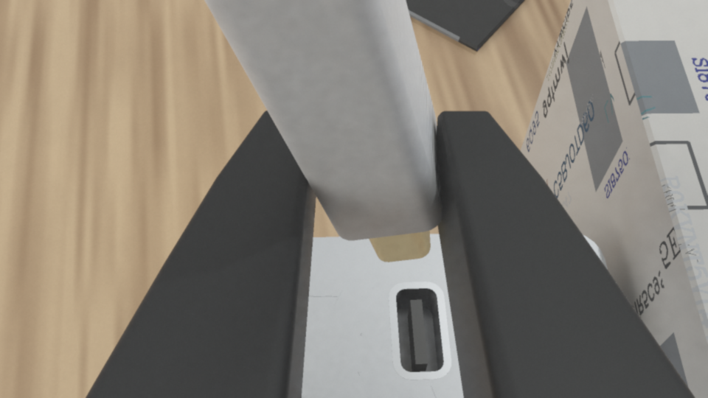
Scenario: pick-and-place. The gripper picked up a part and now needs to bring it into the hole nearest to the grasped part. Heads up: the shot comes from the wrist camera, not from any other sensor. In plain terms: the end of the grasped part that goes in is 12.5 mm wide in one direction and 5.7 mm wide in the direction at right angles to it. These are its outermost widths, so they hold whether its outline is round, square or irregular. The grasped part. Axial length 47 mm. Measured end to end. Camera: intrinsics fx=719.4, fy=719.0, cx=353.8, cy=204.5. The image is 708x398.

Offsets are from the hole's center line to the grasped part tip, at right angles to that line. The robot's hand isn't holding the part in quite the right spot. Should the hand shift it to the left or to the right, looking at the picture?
It should shift it to the right.
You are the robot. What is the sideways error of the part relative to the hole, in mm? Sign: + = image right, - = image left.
-4 mm
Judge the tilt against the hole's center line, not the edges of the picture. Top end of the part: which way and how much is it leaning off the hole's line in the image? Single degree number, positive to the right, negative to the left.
-14°
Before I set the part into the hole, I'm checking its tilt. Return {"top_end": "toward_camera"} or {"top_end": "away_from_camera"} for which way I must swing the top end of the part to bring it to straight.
{"top_end": "away_from_camera"}
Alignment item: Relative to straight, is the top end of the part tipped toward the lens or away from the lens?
The top end is tipped 3° toward the lens.
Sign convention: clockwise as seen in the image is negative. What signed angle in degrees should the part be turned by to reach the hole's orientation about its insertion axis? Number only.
2
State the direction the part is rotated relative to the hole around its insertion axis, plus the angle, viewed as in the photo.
clockwise, 2°
